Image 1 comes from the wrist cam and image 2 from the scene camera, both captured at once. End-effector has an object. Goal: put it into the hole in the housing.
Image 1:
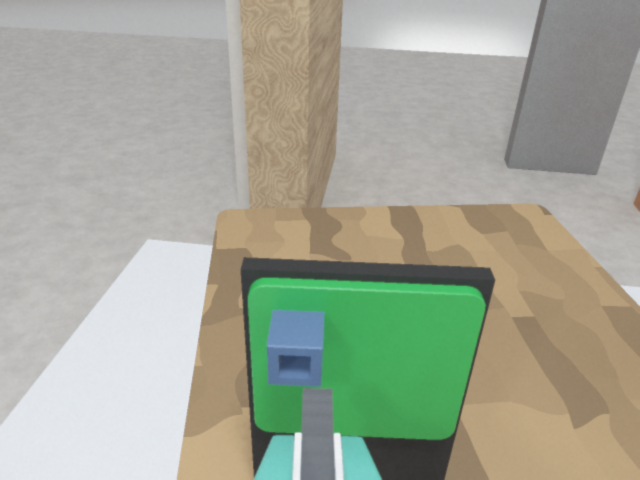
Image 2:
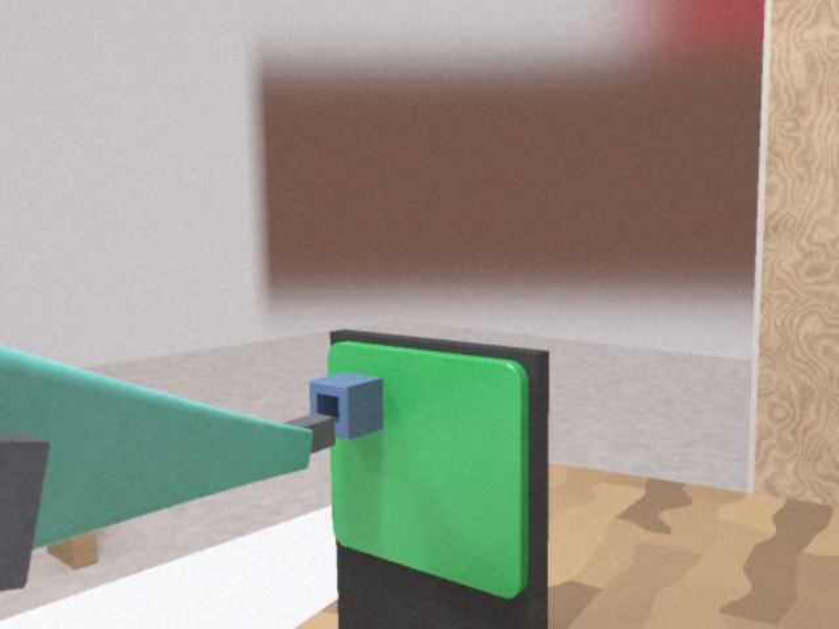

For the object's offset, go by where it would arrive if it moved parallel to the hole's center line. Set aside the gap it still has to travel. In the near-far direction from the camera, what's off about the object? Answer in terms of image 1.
It's too far from the camera.
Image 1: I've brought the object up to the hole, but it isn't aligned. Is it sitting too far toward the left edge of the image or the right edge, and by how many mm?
The right edge, 7.1 mm
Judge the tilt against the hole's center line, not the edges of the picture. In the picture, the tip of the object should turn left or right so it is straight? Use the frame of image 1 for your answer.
right
